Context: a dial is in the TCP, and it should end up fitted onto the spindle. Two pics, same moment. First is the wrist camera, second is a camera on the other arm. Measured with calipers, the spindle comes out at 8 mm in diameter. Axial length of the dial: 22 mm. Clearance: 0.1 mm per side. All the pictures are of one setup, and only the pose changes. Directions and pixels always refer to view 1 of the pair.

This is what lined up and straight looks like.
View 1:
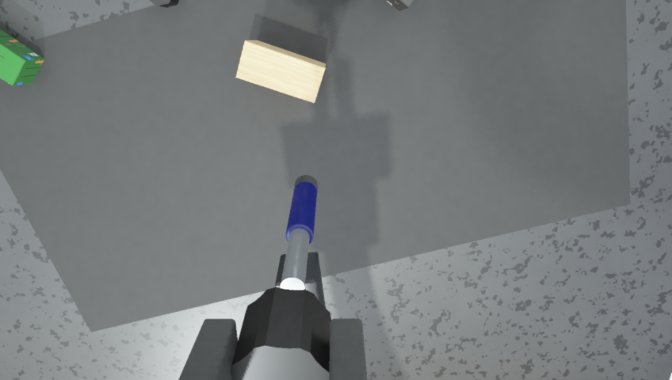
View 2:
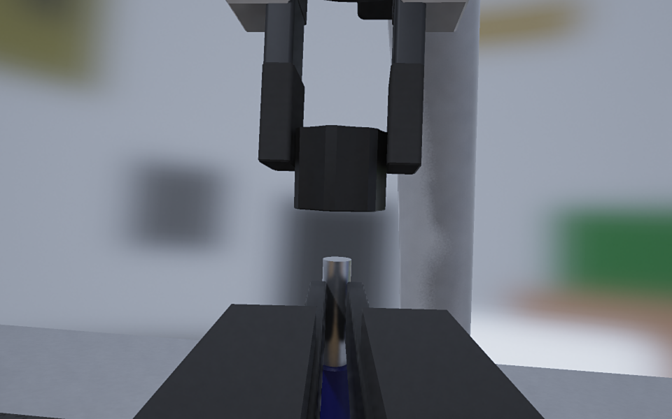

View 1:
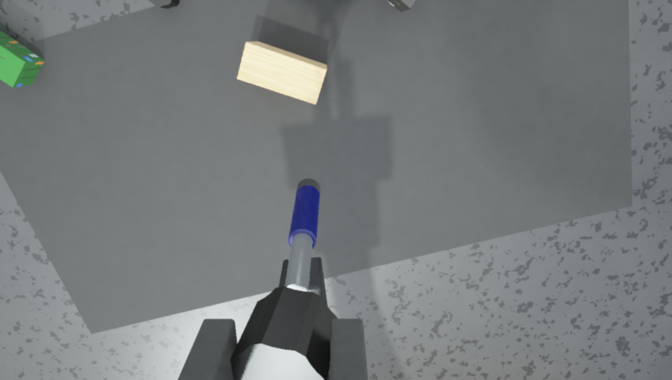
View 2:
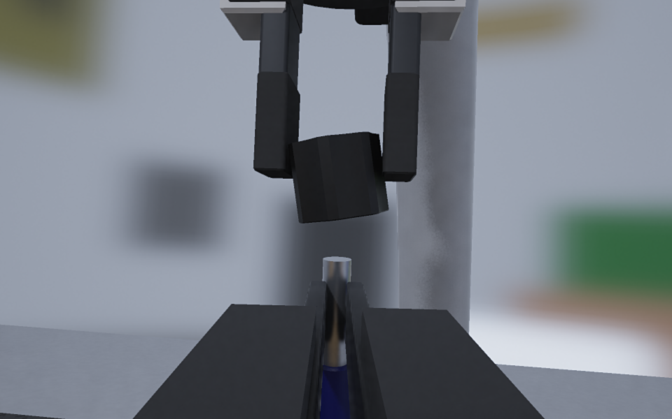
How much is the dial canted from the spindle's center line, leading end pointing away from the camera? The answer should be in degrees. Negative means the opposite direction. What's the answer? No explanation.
-1
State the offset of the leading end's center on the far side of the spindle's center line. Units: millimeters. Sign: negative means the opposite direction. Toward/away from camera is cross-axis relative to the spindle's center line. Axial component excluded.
-0.9
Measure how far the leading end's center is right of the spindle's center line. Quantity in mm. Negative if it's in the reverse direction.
1.1
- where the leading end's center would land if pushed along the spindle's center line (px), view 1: x=299, y=291
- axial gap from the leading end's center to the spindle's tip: 12.1 mm
